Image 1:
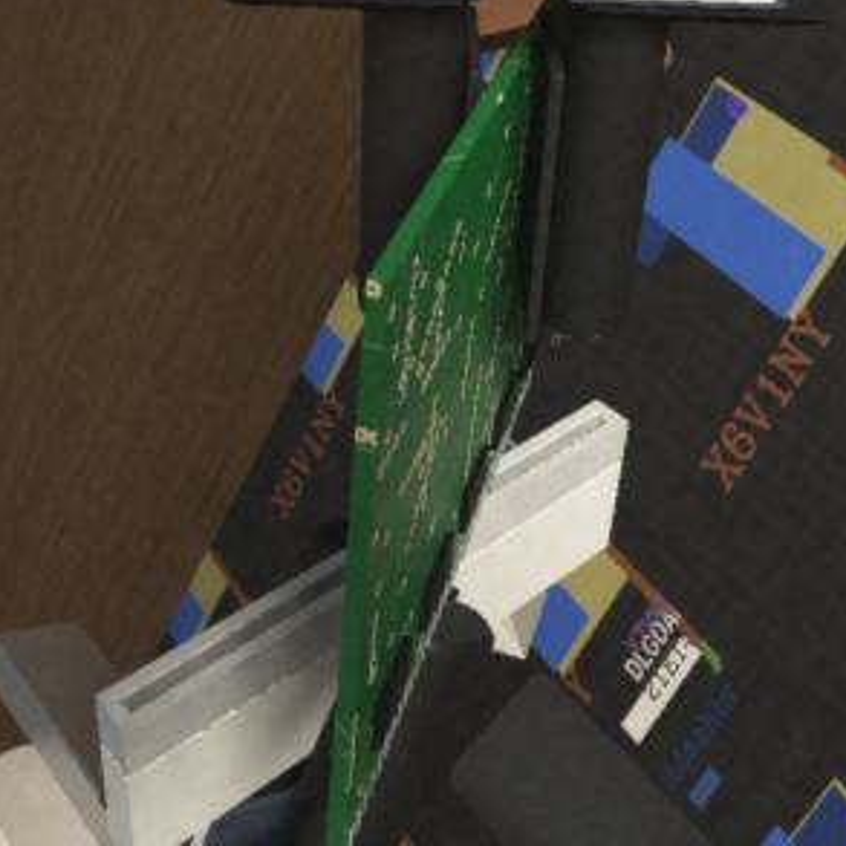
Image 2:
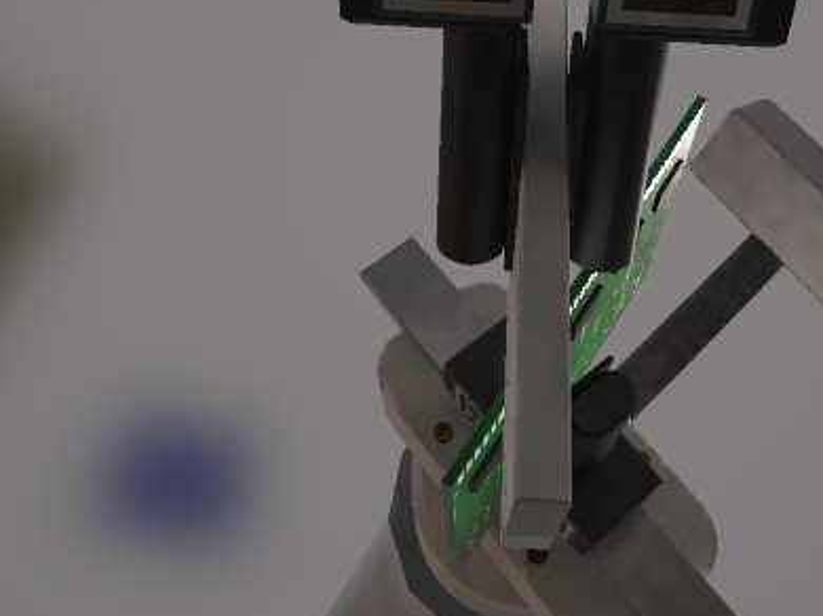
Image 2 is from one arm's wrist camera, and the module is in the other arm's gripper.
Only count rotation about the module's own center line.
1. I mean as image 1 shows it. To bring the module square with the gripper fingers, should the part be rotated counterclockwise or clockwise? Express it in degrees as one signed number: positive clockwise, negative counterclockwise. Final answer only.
-17
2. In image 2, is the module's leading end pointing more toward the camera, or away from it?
toward
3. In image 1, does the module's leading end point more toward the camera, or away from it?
away
